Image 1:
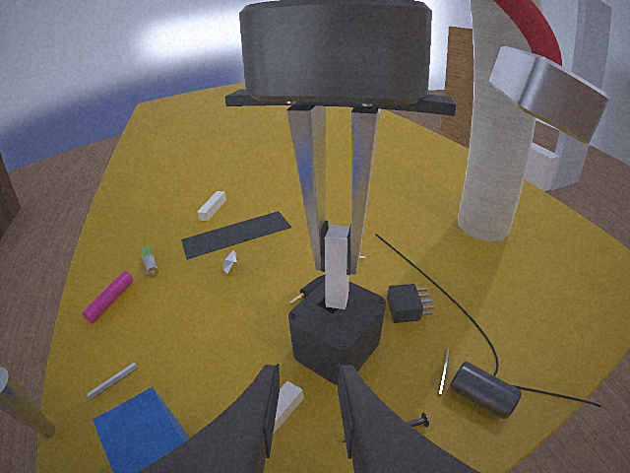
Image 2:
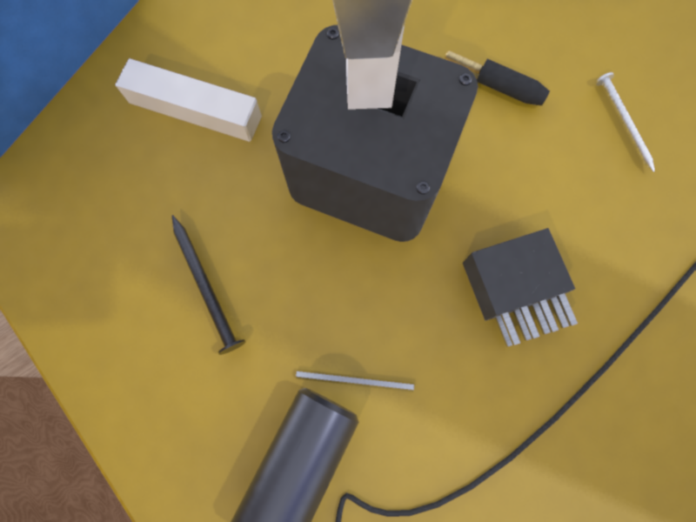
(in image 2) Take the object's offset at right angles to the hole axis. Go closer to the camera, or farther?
Farther.

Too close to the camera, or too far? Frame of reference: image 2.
Too close.

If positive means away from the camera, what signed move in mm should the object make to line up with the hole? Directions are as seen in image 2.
+8 mm

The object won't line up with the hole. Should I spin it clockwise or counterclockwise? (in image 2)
Spin it 24° clockwise.

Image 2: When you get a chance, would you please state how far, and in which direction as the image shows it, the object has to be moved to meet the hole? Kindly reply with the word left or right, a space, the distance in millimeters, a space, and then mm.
right 7 mm
